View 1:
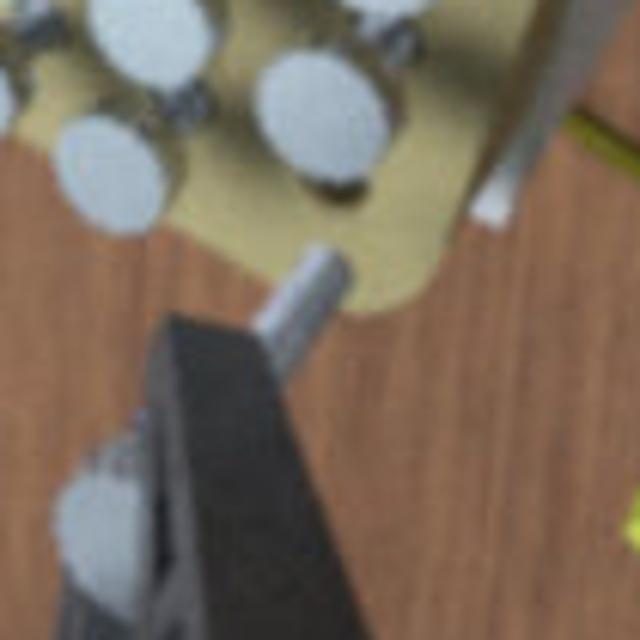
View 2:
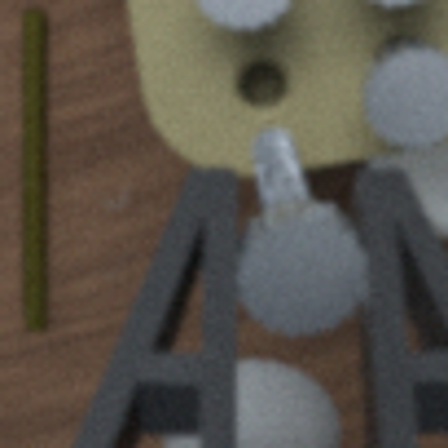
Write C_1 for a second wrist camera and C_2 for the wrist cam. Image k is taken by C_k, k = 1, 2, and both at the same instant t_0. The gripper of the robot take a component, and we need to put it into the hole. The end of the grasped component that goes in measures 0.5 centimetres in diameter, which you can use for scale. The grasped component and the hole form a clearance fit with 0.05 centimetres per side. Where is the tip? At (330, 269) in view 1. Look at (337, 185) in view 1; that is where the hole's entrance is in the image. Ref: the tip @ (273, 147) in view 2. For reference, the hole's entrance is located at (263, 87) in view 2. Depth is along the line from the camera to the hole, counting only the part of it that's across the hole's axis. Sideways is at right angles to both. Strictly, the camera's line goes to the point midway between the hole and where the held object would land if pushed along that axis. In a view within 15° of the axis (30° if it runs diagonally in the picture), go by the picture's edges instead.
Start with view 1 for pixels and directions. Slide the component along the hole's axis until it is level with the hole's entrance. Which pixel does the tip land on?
(377, 203)
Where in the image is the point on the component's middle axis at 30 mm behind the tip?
(175, 483)
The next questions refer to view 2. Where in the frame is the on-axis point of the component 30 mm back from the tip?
(295, 246)
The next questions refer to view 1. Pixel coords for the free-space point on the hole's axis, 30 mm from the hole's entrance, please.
(191, 375)
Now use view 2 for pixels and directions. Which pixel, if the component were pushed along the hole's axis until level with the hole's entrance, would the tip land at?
(270, 118)
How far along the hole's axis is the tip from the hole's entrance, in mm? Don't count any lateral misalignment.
11.2 mm
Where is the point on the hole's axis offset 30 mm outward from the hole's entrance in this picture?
(270, 168)
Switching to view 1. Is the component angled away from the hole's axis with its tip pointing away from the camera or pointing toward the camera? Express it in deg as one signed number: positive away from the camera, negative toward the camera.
2
